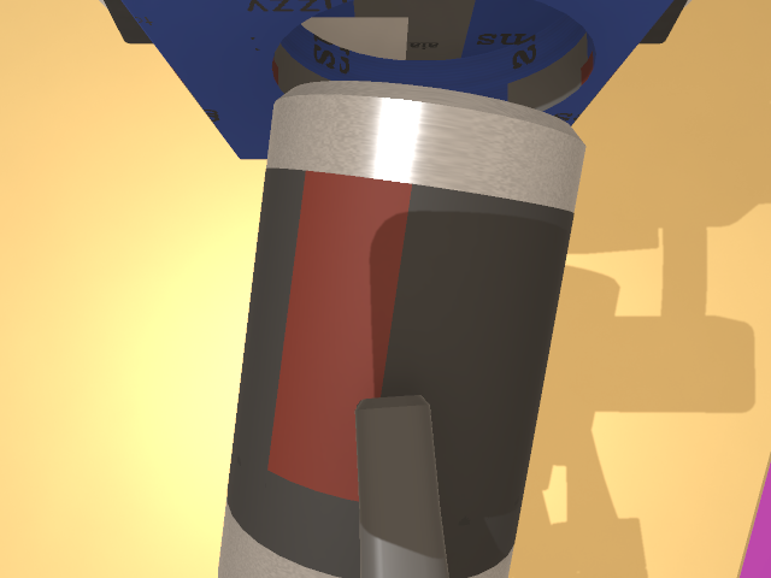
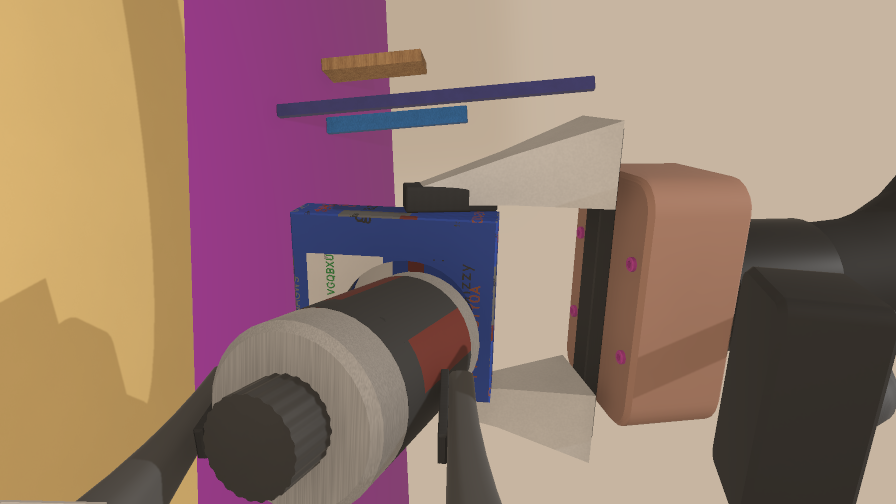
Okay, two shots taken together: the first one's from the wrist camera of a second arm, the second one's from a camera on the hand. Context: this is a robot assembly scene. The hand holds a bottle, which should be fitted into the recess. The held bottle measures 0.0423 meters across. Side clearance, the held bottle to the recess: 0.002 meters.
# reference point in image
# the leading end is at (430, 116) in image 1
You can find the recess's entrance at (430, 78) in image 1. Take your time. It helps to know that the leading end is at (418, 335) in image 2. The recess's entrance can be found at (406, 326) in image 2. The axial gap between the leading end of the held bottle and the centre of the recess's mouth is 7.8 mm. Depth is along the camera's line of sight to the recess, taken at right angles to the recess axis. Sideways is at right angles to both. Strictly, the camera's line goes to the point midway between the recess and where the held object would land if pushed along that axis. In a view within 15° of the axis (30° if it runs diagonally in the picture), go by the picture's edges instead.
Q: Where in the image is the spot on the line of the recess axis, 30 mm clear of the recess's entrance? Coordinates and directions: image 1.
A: (432, 280)

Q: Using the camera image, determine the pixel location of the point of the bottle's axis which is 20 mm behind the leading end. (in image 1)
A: (408, 259)

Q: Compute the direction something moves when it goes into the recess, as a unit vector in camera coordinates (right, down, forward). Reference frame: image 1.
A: [0.00, -0.99, 0.10]

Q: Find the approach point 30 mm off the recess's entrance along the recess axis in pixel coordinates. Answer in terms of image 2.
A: (386, 368)

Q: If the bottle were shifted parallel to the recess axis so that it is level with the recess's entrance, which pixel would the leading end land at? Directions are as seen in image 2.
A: (422, 325)

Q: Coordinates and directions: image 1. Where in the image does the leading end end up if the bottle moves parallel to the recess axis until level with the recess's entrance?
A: (429, 62)

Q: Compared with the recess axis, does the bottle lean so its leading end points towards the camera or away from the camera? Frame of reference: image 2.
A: Away

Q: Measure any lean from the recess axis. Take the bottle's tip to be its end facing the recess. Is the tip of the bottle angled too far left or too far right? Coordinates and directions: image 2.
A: Too far right

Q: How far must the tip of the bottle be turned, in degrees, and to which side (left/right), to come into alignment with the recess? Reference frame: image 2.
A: 15 degrees, left

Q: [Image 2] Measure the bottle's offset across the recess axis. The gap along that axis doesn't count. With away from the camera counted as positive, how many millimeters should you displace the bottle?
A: 2.5 mm

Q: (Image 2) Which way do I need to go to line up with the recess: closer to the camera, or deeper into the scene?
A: Deeper into the scene.
